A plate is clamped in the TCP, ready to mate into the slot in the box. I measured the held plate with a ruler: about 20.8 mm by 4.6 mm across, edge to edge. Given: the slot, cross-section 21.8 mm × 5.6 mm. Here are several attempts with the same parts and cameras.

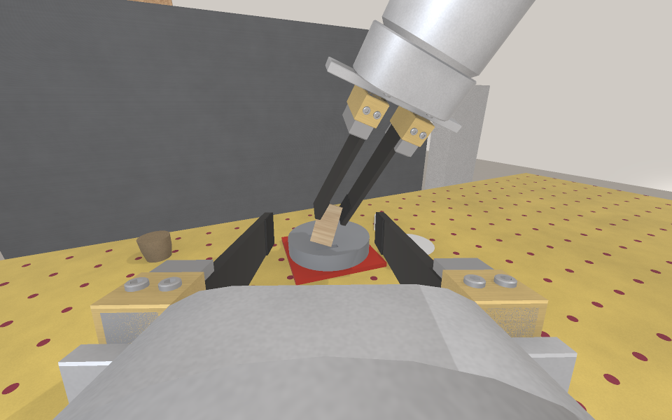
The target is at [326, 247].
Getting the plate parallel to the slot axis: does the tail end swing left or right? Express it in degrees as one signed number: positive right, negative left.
-18
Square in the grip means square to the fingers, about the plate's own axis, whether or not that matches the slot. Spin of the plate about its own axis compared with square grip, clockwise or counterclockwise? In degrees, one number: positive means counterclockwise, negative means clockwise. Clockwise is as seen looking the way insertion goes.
-22
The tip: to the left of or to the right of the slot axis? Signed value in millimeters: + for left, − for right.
5.8
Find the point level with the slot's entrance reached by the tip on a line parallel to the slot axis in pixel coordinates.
[320, 248]
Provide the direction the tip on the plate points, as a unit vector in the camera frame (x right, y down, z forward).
[-0.28, 0.96, 0.09]

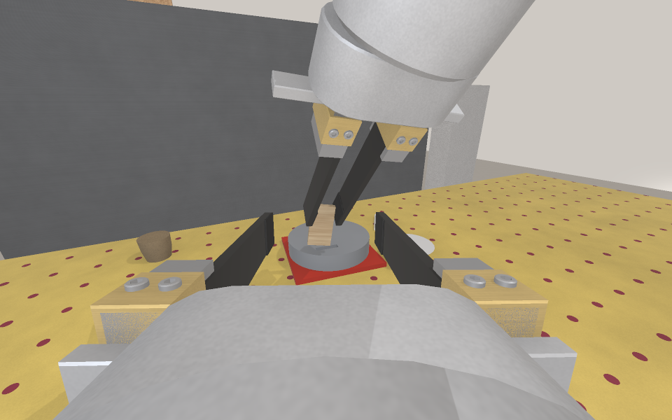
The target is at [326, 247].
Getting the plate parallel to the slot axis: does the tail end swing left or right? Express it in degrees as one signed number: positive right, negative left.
-8
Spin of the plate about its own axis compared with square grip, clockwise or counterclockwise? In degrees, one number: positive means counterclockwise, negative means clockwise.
-10
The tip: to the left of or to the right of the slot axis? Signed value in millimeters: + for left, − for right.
7.6
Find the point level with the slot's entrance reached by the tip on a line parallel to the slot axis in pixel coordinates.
[319, 252]
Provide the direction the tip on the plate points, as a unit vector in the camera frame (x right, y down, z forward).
[-0.13, 0.92, 0.38]

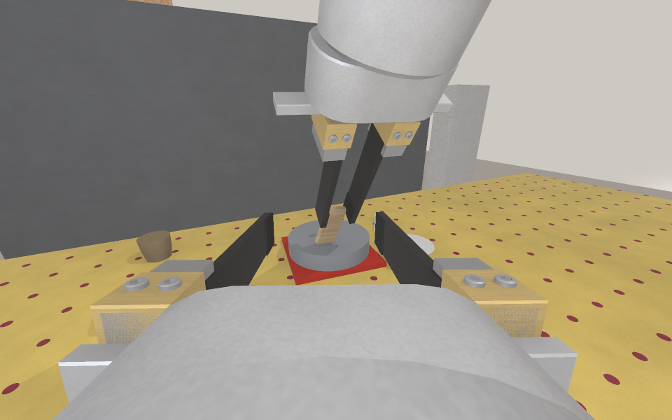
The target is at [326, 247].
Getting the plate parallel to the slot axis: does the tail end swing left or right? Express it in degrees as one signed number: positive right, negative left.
-19
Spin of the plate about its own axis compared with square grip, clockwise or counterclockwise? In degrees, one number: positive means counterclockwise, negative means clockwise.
16
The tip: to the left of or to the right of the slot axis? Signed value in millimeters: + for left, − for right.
2.1
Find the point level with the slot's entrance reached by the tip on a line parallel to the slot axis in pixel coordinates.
[324, 245]
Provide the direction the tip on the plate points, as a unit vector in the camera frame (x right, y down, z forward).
[-0.31, 0.86, 0.41]

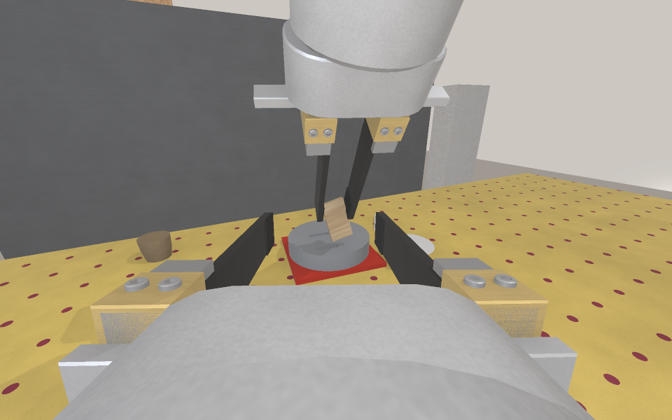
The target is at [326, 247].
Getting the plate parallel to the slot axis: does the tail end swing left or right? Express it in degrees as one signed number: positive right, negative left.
14
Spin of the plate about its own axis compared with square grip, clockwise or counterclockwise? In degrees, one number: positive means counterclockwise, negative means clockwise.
7
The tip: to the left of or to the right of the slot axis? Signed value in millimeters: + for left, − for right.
-14.9
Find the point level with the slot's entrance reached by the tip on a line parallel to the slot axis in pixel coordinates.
[342, 245]
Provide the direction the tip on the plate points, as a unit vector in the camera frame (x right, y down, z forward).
[0.26, 0.88, 0.41]

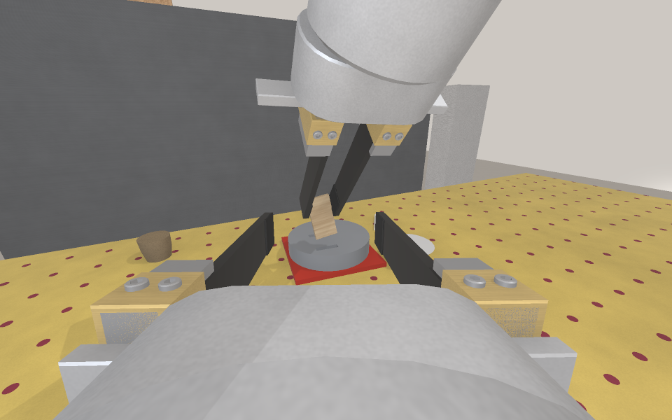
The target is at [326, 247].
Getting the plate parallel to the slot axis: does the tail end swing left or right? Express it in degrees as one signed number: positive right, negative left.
11
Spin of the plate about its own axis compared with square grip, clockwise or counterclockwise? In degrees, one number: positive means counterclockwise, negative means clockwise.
-1
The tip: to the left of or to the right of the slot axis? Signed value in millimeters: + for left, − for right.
0.2
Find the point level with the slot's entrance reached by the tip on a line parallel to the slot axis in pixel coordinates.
[326, 247]
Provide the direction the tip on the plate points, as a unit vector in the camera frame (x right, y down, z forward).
[0.21, 0.93, 0.32]
